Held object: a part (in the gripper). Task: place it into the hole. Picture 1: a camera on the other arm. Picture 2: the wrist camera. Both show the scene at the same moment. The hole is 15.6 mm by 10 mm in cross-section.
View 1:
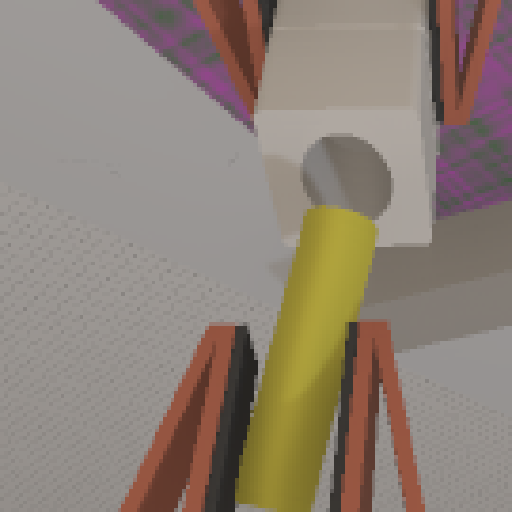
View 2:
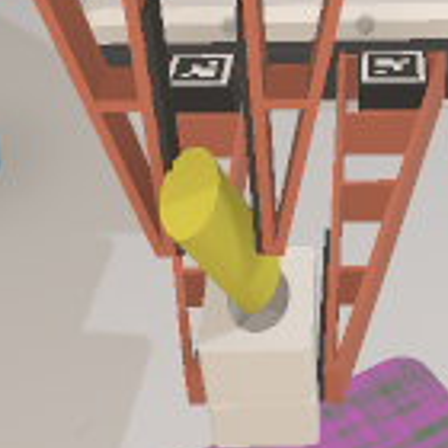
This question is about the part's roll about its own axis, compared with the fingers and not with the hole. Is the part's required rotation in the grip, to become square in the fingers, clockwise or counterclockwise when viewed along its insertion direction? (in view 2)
Counterclockwise
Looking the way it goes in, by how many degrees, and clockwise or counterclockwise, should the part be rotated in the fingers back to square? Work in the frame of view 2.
It should be rotated 6° counterclockwise back to square.
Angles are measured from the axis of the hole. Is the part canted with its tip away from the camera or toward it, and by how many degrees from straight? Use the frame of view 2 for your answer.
Tip away from the camera, 23°
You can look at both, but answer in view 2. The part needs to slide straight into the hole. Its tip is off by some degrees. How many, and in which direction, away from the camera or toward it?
23 degrees, away from the camera.
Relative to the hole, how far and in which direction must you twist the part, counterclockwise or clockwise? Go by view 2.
Twist it 9° counterclockwise.
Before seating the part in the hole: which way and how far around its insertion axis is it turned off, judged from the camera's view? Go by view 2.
clockwise 9°
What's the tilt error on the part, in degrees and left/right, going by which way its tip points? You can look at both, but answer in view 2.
15° right
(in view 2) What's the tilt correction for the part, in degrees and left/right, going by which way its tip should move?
15° left
